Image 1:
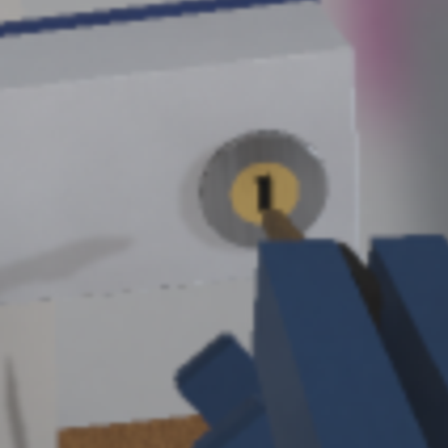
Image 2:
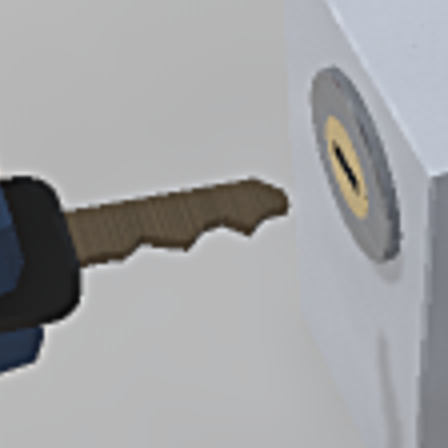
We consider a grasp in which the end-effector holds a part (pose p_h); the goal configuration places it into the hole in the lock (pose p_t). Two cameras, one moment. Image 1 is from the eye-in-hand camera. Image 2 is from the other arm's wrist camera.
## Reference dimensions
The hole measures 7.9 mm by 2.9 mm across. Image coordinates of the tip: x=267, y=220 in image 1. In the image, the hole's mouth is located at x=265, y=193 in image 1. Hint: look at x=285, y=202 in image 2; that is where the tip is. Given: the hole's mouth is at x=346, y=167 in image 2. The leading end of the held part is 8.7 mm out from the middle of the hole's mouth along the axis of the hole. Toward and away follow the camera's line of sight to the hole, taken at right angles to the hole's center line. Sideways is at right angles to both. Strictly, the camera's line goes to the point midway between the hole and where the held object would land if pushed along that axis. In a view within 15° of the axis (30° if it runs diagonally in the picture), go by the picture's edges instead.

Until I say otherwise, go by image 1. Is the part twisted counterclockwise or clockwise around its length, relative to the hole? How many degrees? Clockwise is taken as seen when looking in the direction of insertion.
6.7° clockwise

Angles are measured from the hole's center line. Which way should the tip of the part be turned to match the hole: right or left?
Right

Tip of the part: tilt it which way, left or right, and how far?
11.0° to the right

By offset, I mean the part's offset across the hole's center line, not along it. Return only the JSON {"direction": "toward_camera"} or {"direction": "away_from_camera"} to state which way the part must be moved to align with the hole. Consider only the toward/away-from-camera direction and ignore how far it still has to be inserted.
{"direction": "toward_camera"}

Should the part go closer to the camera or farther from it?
Closer
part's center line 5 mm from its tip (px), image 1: x=276, y=231
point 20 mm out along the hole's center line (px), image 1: x=281, y=240
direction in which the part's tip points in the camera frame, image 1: [-0.19, -0.22, 0.96]
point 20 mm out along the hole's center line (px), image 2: x=193, y=217
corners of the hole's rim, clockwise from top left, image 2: x=334, y=137, x=359, y=182, x=359, y=198, x=334, y=153
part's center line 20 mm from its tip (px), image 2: x=127, y=231
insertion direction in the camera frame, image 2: [0.93, -0.29, 0.22]
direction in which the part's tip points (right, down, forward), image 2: [0.92, -0.16, 0.35]
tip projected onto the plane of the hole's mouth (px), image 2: x=351, y=181
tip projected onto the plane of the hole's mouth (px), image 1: x=260, y=200
